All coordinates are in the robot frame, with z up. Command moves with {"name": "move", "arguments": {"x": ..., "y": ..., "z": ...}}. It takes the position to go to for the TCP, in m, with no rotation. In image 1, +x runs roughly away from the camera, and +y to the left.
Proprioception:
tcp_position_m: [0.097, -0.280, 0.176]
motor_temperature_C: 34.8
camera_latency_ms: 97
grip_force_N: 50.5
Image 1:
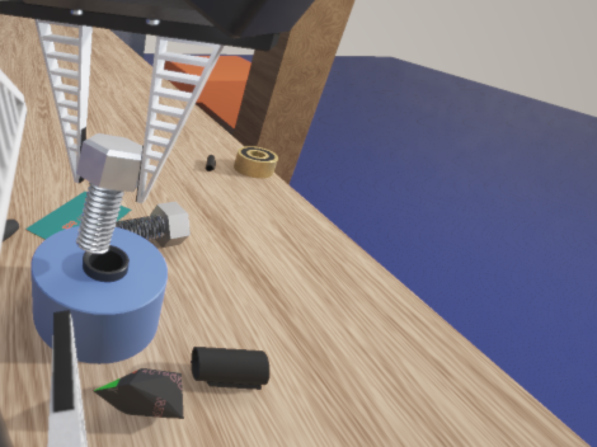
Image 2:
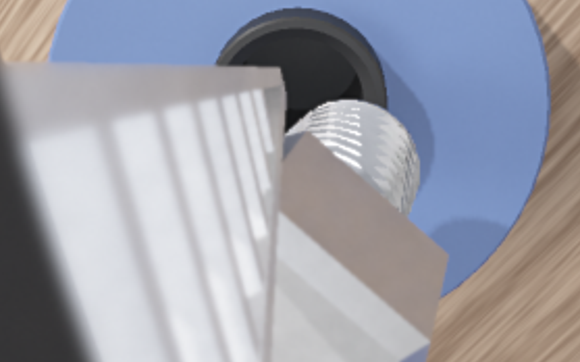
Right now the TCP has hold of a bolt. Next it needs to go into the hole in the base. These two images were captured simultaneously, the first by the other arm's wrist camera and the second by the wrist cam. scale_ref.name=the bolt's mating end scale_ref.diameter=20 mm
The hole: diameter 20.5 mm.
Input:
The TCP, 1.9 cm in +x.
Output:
{"name": "move", "arguments": {"x": 0.116, "y": -0.280, "z": 0.176}}
